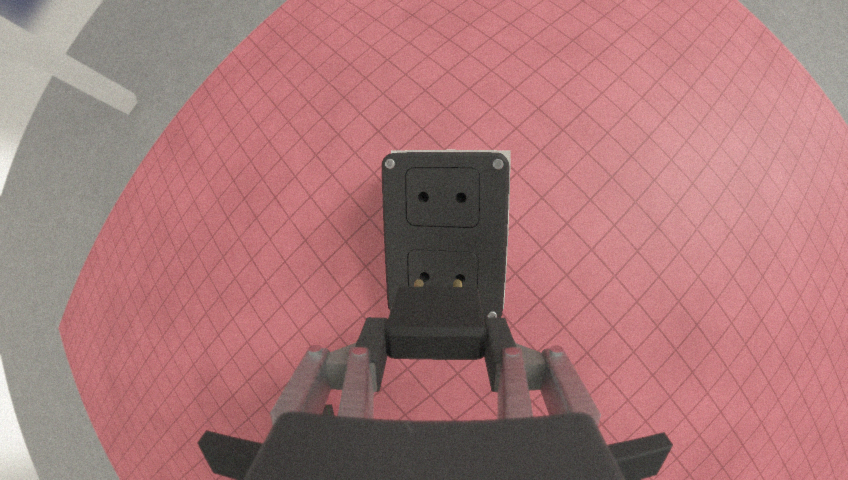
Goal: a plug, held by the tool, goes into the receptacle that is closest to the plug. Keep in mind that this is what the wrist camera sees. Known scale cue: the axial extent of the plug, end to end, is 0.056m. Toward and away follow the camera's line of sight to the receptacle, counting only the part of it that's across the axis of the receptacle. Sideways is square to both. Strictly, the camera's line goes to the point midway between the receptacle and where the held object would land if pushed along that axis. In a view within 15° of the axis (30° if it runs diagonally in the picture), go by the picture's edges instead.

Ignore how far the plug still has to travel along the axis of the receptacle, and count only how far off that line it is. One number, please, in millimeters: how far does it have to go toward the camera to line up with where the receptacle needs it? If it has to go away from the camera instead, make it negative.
-1.8 mm
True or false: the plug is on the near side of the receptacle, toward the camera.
True
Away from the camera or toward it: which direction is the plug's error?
Toward the camera.
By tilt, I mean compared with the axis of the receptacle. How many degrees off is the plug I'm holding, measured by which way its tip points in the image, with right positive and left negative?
-9°
